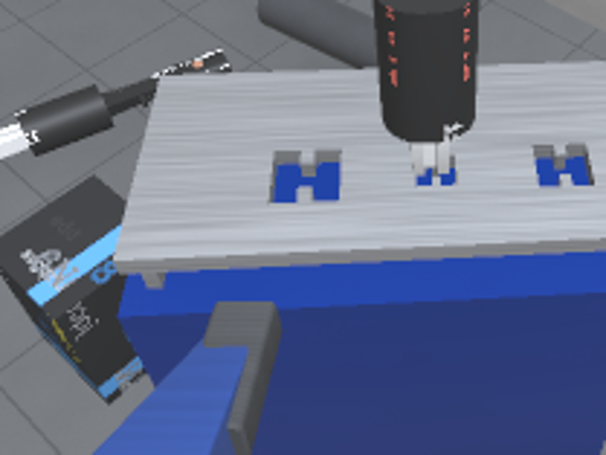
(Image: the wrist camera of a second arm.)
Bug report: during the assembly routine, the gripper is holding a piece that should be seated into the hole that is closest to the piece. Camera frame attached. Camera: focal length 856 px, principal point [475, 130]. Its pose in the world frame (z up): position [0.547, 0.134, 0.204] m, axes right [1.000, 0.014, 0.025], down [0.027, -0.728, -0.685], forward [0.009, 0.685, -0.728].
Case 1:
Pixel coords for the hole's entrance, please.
[435, 170]
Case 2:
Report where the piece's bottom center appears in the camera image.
[429, 162]
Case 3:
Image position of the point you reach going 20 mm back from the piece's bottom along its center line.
[428, 90]
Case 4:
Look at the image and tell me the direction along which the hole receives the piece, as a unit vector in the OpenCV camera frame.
[-0.02, 0.68, 0.73]
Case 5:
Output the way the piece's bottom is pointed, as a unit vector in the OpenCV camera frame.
[-0.02, 0.68, 0.73]
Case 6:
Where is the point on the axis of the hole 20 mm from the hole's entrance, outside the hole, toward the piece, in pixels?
[434, 100]
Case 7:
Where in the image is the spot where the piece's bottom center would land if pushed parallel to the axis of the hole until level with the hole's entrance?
[429, 170]
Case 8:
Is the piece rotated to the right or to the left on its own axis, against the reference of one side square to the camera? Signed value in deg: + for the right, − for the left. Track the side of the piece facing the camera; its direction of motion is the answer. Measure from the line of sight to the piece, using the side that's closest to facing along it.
+3.3
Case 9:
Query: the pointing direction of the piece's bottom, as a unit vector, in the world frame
[0.00, 0.00, -1.00]
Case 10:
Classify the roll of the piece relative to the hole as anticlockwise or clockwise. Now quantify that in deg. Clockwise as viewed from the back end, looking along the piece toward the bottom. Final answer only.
anticlockwise, 2.1 degrees
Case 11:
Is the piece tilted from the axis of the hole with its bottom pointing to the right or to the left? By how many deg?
0.0 degrees
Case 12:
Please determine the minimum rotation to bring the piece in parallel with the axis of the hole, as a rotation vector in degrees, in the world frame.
[0, 0, 0]
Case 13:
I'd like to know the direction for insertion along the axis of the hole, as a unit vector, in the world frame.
[0.00, 0.00, -1.00]
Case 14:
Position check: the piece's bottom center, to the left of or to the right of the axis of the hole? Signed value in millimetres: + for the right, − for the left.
-1.2
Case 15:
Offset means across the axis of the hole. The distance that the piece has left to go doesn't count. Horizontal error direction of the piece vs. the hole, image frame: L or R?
L
